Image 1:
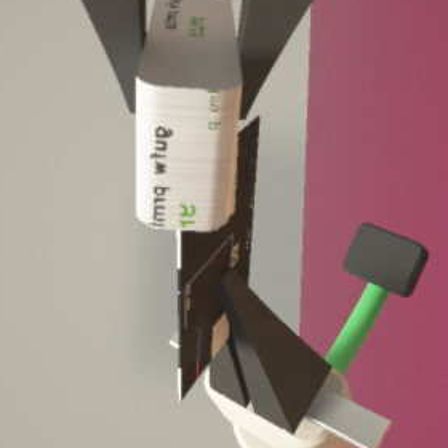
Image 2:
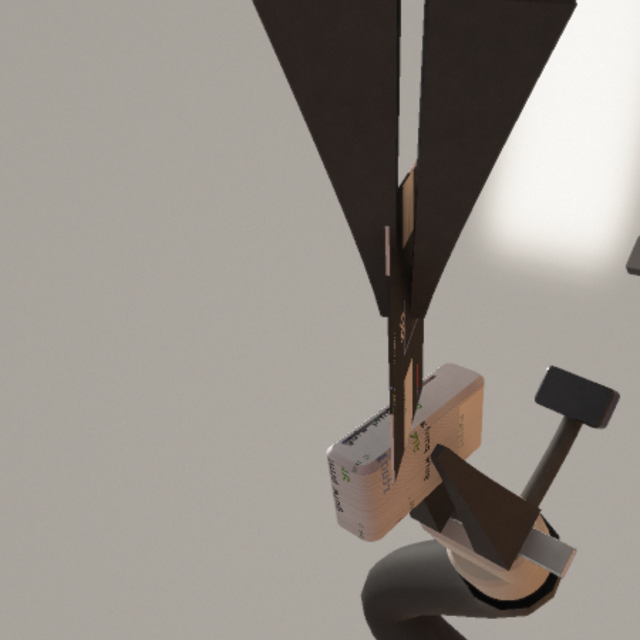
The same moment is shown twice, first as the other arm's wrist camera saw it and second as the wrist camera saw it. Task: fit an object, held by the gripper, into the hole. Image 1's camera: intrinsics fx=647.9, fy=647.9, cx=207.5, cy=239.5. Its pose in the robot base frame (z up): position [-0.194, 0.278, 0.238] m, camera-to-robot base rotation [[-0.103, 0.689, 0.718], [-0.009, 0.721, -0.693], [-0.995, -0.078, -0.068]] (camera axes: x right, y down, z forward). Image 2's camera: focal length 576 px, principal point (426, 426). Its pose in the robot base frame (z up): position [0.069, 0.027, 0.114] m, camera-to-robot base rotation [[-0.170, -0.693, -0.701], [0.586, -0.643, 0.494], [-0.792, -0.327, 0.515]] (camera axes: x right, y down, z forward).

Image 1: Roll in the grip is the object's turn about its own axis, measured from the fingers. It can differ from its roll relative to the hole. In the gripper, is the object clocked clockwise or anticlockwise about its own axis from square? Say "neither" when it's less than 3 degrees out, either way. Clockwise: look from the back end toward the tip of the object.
Clockwise
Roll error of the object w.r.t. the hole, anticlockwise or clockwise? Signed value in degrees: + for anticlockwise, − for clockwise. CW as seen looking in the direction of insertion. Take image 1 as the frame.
+28
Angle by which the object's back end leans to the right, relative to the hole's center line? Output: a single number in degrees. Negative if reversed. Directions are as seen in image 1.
+3
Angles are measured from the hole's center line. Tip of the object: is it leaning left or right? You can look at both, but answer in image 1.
Left.
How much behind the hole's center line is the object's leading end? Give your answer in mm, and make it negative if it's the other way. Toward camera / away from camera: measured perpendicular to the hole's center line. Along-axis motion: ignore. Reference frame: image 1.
+12
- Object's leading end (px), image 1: (222, 147)
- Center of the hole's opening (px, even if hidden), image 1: (163, 151)
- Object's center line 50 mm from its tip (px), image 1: (218, 277)
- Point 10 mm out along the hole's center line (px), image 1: (162, 182)
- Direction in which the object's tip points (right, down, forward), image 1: [0.02, -0.82, -0.57]
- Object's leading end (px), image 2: (408, 431)
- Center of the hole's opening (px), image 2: (392, 407)
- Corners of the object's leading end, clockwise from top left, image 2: (419, 390), (422, 390), (395, 482), (392, 482)
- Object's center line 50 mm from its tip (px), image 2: (408, 301)
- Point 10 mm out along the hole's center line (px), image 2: (390, 385)
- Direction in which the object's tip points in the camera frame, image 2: [-0.02, 0.78, 0.63]
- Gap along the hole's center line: 3 mm
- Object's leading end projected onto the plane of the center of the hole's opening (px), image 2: (409, 438)
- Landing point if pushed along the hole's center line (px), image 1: (223, 137)
